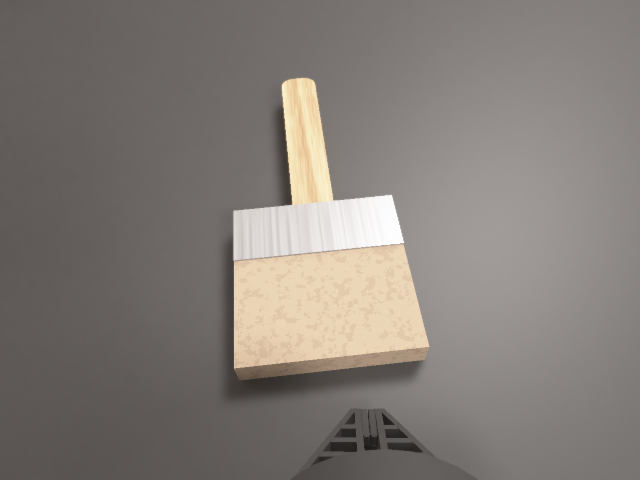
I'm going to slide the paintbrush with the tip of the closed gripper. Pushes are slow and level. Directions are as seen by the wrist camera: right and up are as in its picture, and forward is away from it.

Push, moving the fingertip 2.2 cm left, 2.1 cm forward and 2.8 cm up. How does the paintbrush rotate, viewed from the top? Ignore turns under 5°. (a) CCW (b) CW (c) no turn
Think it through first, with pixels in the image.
The push goes from [367, 413] to [306, 321].
In the image, it goes mostly up.
The center of mass is at [316, 230].
The push's line passes left of the center of mass.
Pushing up, left of the center of mass, turns it clockwise.
Answer: b

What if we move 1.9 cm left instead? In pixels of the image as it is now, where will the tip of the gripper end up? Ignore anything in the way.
[312, 413]

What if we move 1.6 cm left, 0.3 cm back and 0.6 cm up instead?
[319, 399]
